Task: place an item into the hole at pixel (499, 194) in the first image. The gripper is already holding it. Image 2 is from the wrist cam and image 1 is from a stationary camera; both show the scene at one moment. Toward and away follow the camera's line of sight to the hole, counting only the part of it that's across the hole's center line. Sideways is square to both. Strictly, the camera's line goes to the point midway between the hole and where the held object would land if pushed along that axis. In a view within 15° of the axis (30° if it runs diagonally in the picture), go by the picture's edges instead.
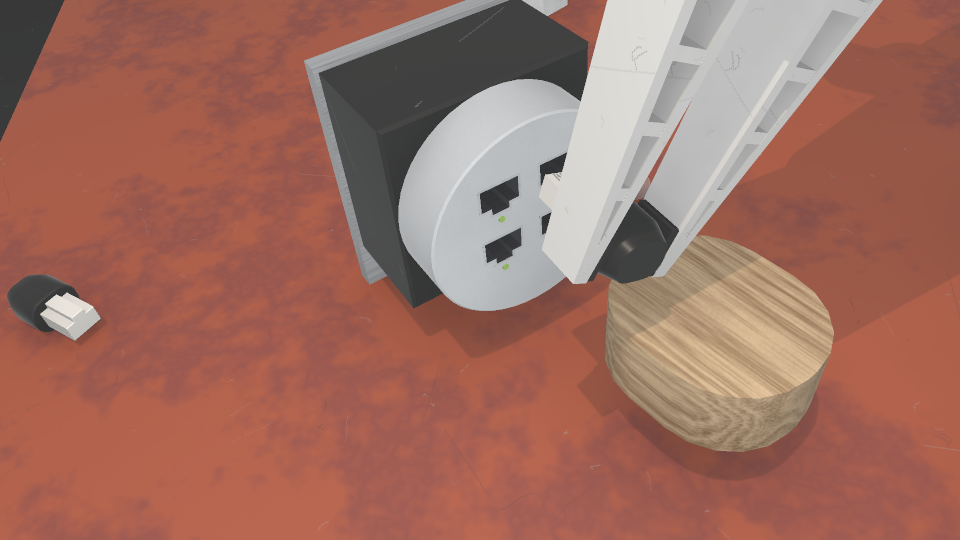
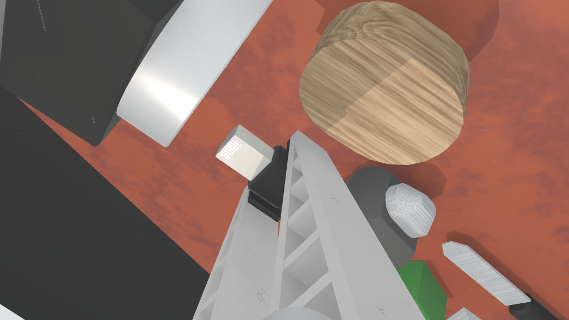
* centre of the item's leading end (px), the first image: (559, 182)
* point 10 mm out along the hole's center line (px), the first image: (520, 214)
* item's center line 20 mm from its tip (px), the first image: (607, 228)
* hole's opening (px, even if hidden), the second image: (192, 111)
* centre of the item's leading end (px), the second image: (227, 140)
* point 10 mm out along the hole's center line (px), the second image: (216, 128)
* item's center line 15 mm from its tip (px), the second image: (262, 165)
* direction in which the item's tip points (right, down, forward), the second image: [-0.78, -0.57, -0.28]
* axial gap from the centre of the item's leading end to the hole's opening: 14.3 mm
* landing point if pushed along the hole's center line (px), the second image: (190, 114)
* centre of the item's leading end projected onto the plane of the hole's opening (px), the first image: (527, 155)
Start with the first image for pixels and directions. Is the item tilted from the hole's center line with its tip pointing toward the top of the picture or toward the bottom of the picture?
up
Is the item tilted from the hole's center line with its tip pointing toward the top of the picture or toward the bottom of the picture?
up
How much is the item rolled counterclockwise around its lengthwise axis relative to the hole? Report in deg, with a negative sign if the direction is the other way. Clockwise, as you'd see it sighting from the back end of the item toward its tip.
-17
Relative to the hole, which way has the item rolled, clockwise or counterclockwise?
clockwise
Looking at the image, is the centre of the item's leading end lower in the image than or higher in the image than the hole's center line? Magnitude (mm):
12.7 mm higher
